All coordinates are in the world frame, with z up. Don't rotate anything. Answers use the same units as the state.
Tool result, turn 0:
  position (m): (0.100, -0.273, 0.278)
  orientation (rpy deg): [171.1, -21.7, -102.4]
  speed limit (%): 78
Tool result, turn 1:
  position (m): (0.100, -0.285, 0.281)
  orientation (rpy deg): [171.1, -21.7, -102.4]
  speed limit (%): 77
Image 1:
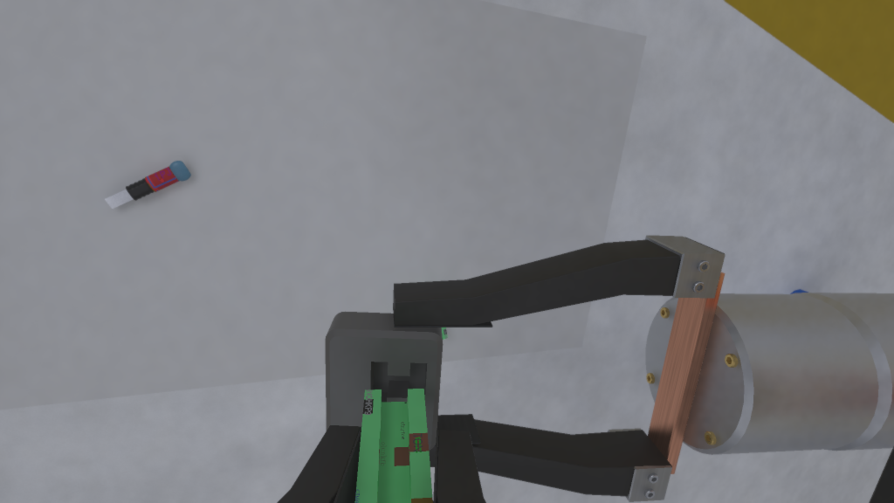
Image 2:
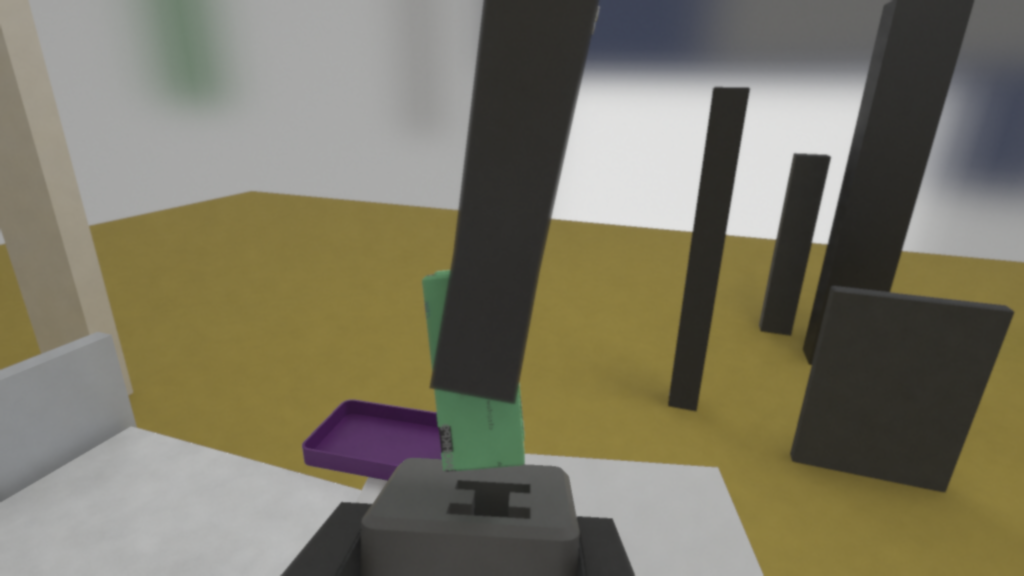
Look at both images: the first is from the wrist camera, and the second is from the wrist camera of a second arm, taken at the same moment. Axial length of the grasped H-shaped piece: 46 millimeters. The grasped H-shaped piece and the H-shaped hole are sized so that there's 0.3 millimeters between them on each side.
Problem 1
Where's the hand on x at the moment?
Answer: 0.100 m
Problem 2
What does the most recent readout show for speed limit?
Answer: 77%
